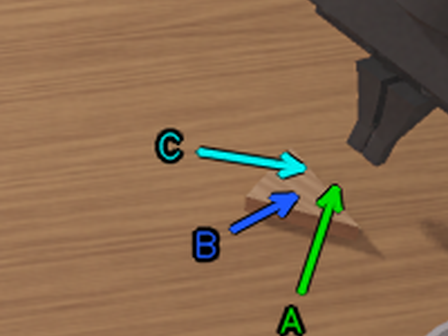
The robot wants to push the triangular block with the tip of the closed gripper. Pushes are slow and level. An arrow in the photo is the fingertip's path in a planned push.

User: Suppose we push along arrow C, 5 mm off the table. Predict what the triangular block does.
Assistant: It slides, and turns clockwise by about 40° (seen from above).
